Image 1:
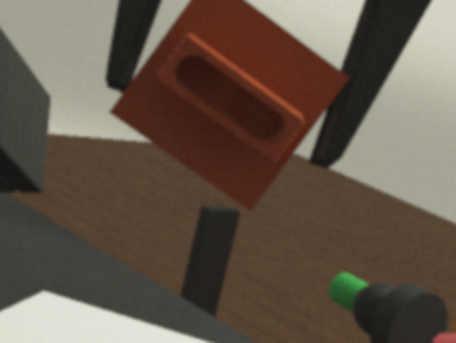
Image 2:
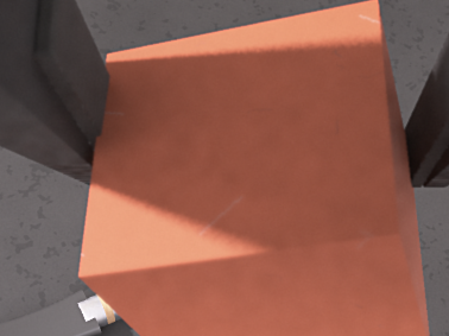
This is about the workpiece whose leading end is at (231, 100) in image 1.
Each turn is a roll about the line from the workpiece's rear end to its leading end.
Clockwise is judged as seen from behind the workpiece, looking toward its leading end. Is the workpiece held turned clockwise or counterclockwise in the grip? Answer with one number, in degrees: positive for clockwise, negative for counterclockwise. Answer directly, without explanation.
-15
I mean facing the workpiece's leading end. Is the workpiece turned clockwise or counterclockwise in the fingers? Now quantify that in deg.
clockwise, 15 deg
